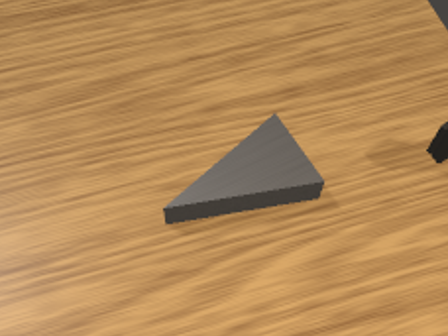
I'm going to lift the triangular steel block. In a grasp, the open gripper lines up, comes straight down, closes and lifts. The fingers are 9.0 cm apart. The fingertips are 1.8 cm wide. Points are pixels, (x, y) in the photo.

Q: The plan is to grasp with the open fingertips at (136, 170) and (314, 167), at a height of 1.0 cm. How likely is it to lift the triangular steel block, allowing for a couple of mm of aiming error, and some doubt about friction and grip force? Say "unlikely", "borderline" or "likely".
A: borderline
